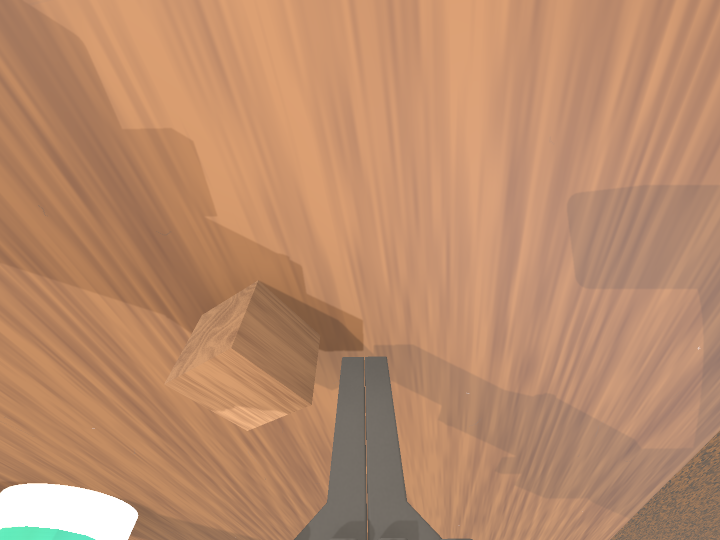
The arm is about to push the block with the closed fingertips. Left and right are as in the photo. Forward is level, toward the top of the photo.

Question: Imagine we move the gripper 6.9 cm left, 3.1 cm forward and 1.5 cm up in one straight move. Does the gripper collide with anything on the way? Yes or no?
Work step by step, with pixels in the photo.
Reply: Path of the gripper's tip: (364, 371) to (119, 349)
Height above the table: 1.3 cm to 2.8 cm
After 1.0 cm, a finger hits the block at (310, 404).
Answer: Yes

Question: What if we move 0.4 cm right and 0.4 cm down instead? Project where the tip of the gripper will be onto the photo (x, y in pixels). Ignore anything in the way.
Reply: (375, 362)

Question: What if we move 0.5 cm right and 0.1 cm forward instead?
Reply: (379, 369)

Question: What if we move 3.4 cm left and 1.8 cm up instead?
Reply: (262, 418)

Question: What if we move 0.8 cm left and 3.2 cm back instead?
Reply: (344, 416)
